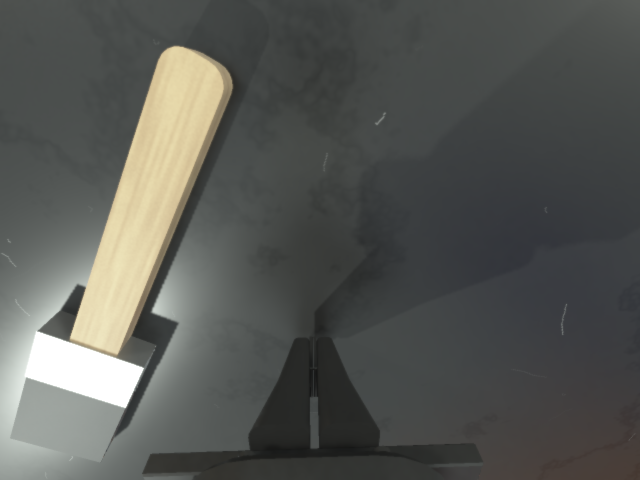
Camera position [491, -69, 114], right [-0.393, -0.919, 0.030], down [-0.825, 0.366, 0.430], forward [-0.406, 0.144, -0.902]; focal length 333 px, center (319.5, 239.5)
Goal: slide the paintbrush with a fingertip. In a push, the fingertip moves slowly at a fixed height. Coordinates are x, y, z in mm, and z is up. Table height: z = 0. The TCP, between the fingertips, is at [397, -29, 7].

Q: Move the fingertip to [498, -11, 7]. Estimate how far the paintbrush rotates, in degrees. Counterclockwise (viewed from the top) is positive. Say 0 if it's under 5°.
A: 15

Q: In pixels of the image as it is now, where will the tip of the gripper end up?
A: [125, 140]
